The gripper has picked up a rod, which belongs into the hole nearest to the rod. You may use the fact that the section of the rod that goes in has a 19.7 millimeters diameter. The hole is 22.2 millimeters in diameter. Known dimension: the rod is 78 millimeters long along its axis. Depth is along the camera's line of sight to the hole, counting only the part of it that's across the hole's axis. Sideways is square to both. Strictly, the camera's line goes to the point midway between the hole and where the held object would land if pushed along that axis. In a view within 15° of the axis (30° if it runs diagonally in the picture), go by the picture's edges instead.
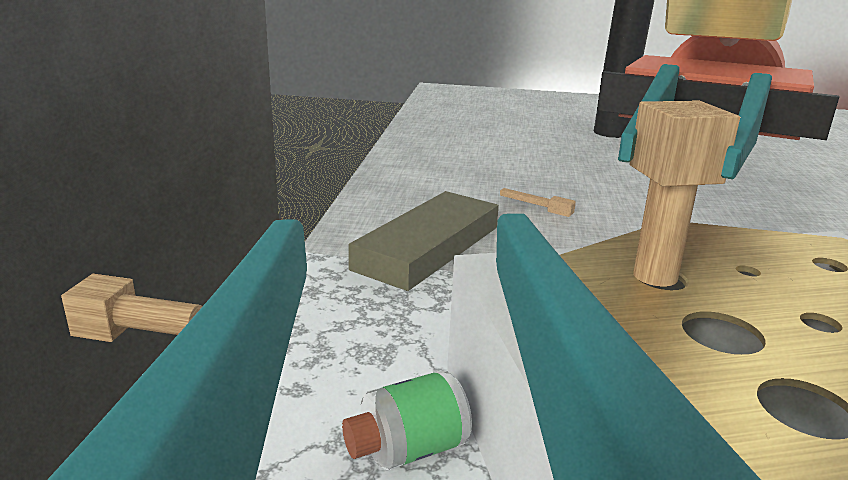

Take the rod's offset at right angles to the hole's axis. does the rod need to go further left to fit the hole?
no

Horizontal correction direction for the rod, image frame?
right

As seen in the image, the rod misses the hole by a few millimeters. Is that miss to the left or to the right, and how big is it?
To the left, 2.7 mm
